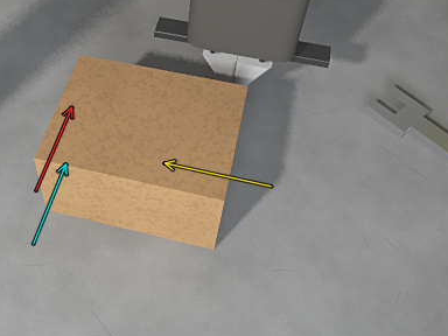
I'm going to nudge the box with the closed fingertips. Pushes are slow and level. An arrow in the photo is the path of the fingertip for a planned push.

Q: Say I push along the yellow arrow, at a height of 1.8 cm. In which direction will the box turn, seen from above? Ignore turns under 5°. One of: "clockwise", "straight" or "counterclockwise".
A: straight
